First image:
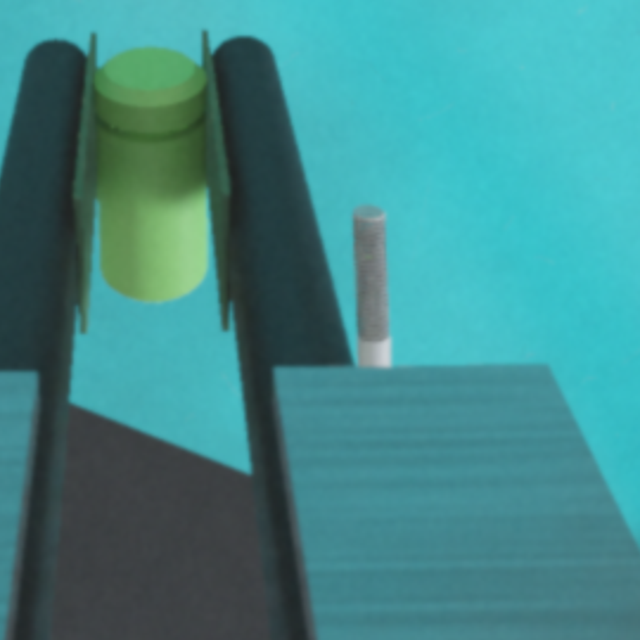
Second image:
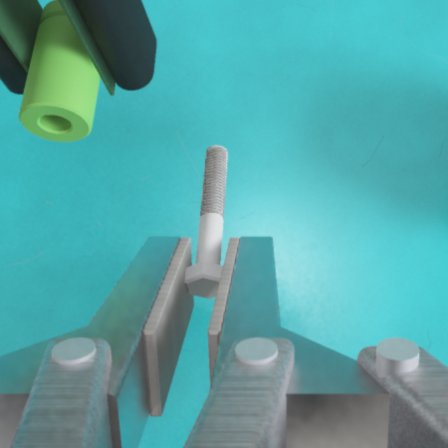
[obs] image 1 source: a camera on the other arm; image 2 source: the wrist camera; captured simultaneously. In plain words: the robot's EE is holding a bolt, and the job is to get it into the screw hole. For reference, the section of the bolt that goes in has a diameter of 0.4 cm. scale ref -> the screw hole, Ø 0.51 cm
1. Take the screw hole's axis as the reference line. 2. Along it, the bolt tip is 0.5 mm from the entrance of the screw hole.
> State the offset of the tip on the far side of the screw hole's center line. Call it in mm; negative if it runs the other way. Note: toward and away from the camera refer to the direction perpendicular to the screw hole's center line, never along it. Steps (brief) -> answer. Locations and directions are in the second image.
The second image: tip at [216, 152], screw hole at [55, 124]
The first image: tip at [368, 211], screw hole at [153, 266]
Let g be the gap along the axis, d the offset away from the second image's camera, and s the offset to the right in the second image
s ≈ 27.7 mm
In the second image it looks -1.0 mm out along the axis: 0.85 g + 0.52 d - 0.07 s = -1.0
In the first image it looks -5.6 mm out along the axis: 0.79 g - 0.58 d - 0.2 s = -5.6
Solving: g = 0.6 mm, d = 0.9 mm
Answer: 0.9
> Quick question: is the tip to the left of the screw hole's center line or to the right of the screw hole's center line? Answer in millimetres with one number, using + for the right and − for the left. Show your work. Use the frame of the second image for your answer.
Tip at [216, 152], screw hole at [55, 124]
Gap along the axis ≈ 0.5 mm
Pushed straight in, it lands at [217, 149]
Its miss has a component of 163.7 px to the right
Scale that way ≈ 5.92 px/mm
Offset = 163.7 / 5.92 = 27.7 mm
Answer: 27.7
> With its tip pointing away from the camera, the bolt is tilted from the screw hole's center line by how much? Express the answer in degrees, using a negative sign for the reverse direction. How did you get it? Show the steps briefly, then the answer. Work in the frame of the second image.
Tip at [216, 152]
20 mm back along its center line: [209, 244]
If it were straight, that would be at [210, 255]
The difference has a component of 9.3 px nearer to the camera
At about 2.54 px/mm, that's 9.3 / 2.54 = 3.7 mm
Its rear end leans asin(3.7 / 20) = 11° that way, so its tip points further from the camera
Answer: 11
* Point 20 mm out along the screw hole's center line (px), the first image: [156, 418]
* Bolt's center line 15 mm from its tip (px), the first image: [372, 333]
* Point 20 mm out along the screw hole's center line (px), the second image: [33, 232]
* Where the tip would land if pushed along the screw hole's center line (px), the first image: [368, 207]
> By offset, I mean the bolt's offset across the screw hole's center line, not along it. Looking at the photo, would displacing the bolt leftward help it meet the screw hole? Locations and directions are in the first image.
Yes
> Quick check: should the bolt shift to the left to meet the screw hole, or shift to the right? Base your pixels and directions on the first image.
It should shift to the left.
